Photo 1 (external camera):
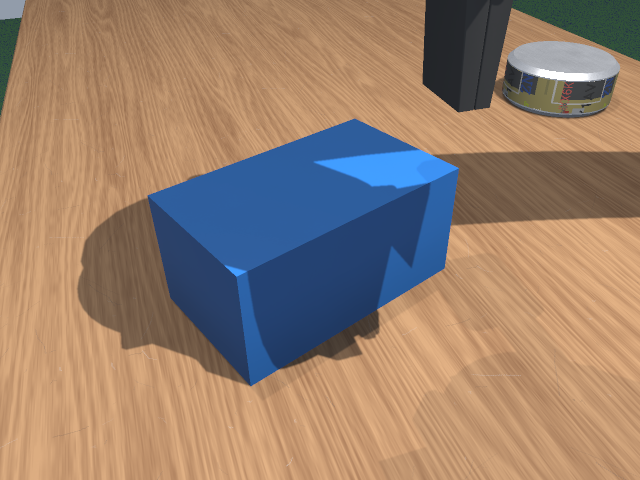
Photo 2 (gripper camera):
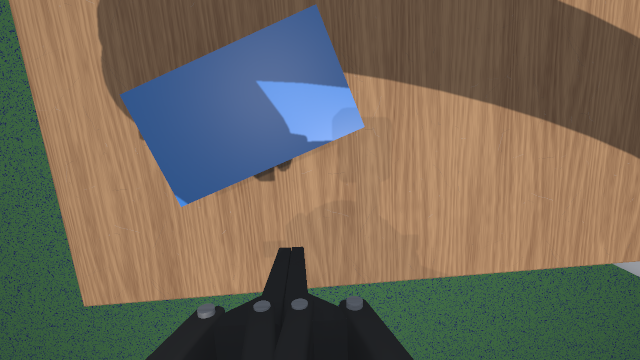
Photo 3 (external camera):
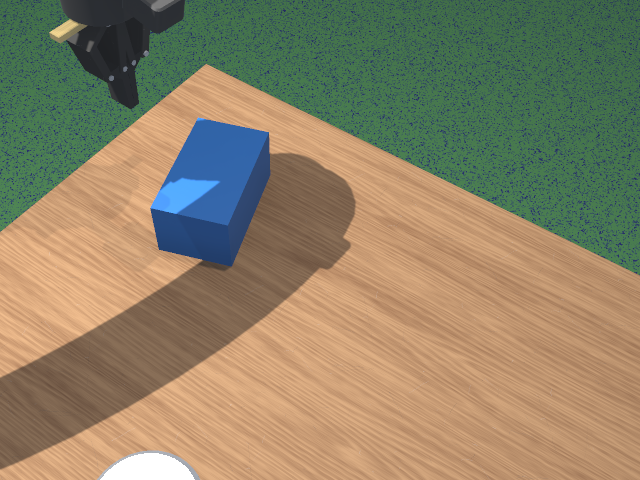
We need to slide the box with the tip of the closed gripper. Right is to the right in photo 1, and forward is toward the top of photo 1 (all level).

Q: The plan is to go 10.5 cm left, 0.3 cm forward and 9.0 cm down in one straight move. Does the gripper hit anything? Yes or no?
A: Yes
